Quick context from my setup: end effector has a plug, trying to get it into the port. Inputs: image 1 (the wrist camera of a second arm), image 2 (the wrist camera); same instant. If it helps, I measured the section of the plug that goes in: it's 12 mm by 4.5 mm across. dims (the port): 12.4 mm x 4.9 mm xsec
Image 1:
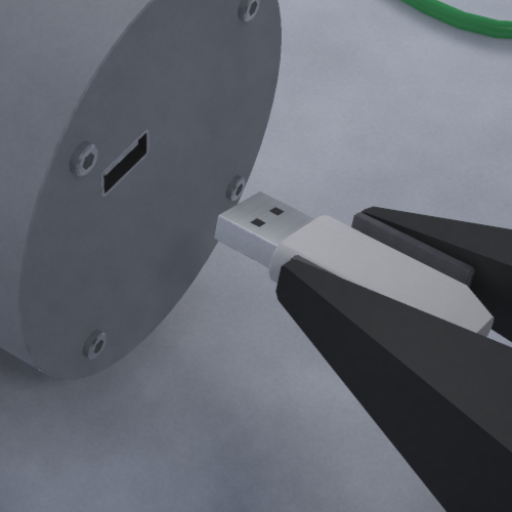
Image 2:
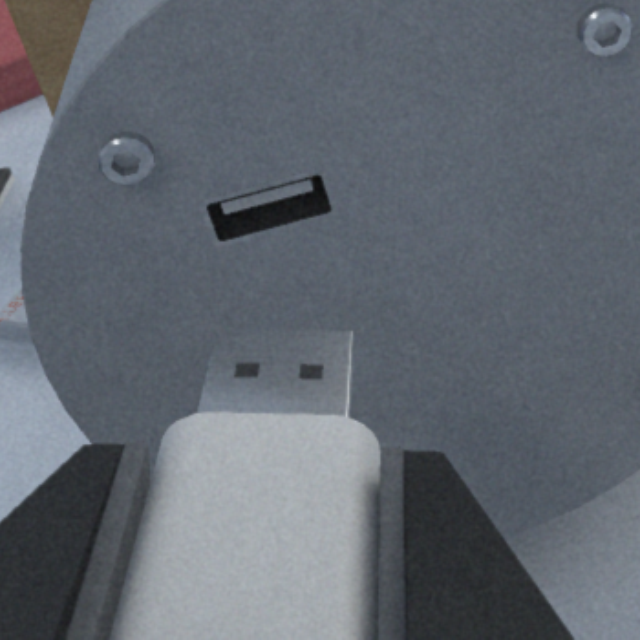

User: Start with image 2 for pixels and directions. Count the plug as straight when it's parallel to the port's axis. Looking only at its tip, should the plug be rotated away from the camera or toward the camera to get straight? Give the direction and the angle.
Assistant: Toward the camera, 2°
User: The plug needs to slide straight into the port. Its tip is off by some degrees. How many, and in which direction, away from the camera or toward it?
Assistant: 2 degrees, away from the camera.
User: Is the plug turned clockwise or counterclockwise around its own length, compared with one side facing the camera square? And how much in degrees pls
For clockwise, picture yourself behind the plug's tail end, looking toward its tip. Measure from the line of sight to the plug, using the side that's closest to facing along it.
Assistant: counterclockwise, 7°
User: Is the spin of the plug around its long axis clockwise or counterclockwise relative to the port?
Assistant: clockwise
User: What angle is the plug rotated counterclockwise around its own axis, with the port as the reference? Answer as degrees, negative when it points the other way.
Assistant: -15
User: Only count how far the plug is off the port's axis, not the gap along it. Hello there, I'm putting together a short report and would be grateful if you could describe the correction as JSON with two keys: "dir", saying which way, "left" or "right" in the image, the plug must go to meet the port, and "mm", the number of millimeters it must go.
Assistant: {"dir": "left", "mm": 1.1}
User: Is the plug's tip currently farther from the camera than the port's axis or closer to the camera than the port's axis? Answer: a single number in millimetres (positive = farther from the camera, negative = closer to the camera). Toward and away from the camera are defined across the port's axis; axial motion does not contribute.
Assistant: 0.4
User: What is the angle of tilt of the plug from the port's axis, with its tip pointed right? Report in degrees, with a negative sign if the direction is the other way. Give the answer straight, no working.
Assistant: 6
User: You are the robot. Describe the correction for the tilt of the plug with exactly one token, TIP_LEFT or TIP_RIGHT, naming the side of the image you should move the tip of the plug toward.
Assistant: TIP_LEFT
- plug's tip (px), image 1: (236, 213)
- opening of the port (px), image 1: (125, 162)
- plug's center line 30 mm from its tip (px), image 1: (396, 297)
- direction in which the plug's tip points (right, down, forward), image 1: [-0.79, -0.40, 0.47]
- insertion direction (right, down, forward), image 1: [-0.84, -0.39, 0.37]
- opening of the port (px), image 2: (269, 208)
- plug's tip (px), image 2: (285, 349)
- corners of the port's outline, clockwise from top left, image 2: (205, 204), (320, 173), (332, 211), (218, 242)
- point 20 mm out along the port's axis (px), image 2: (272, 334)
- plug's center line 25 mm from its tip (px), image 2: (252, 589)
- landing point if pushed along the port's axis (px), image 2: (280, 210)
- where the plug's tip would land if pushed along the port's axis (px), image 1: (129, 162)
